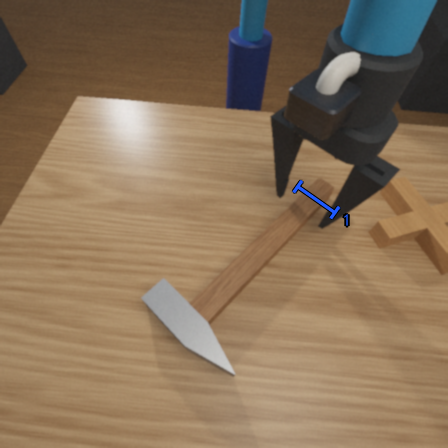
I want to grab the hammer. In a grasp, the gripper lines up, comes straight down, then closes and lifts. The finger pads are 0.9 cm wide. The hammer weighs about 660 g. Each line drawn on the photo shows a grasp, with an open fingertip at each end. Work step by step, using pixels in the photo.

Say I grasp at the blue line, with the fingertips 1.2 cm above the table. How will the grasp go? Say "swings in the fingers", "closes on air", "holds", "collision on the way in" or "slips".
Open fingertips: (297, 186) and (334, 212)
Way in: clear.
The fingers overlap it by 1.0 cm from their tips.
Width at the pads: 2.5 cm
Once gripped, the pads press on it head-on.
Weight: about 660 g
Center of mass: (196, 311), 21.0 cm horizontally from the middle of where it's gripped
That's more twist than the pads can resist.
Answer: swings in the fingers
